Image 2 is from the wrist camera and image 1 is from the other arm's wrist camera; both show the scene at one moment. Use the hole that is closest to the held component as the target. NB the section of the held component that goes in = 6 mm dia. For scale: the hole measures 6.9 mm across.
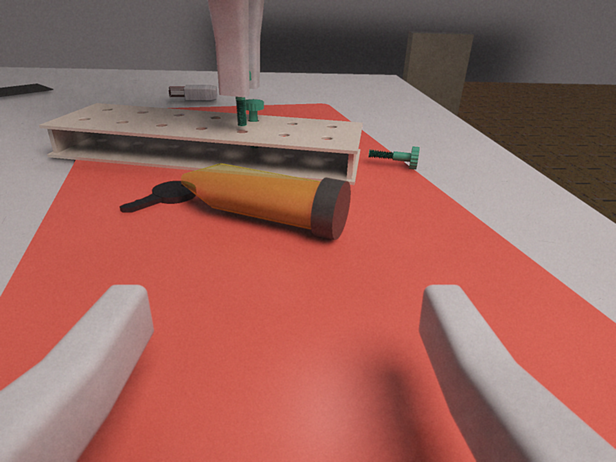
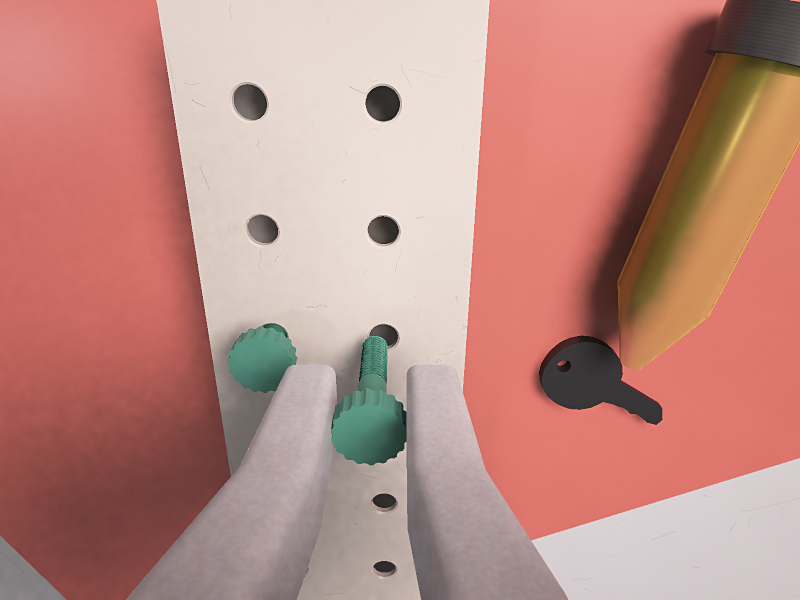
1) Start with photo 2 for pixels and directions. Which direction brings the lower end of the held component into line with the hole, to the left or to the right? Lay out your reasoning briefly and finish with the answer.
Tip at [375, 346], hole at [383, 338]
Gap along the axis ≈ 3.3 mm
Pushed straight in, it lands at [375, 339]
Its miss has a component of 7.7 px to the left
Scale that way ≈ 4.21 px/mm
Offset = 7.7 / 4.21 = 1.8 mm
So: Right

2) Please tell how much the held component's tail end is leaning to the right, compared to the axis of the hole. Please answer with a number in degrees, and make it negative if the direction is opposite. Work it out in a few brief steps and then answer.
Tip at [375, 346]
30 mm back along its center line: [369, 431]
If it were straight, that would be at [368, 428]
The difference has a component of 1.1 px to the right
At about 5.42 px/mm, that's 1.1 / 5.42 = 0.2 mm
Its tail end leans asin(0.2 / 30) = 0° that way
So: 0

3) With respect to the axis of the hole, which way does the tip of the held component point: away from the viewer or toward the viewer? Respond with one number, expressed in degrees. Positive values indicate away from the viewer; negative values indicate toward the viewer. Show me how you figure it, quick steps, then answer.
If it were straight, the held component would be seen about 30° from end-on
It's seen about 32° from end-on
Its tail end leans 32 - 30 = 2° away from the viewer, so its tip points toward the viewer
So: -2

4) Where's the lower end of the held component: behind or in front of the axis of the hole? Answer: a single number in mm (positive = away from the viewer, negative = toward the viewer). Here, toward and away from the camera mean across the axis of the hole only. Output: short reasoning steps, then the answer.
Photo 2: tip at [375, 346], hole at [383, 338]
Photo 1: tip at [242, 125], hole at [242, 131]
Let g be the gap along the axis, d the offset away from photo 2's camera, and s the offset to the right in photo 2
s ≈ -1.8 mm
In photo 2 it looks 2.0 mm out along the axis: 0.49 g + 0.87 d + 0.01 s = 2.0
In photo 1 it looks 3.7 mm out along the axis: 0.96 g + 0.1 d - 0.26 s = 3.7
Solving: g = 3.3 mm, d = 0.4 mm
So: +0.4
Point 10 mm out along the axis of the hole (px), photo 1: [241, 115]
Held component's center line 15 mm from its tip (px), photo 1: [240, 100]
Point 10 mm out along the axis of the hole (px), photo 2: [382, 360]
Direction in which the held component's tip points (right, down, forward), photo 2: [-0.01, -0.45, 0.89]
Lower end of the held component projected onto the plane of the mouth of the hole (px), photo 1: [242, 130]
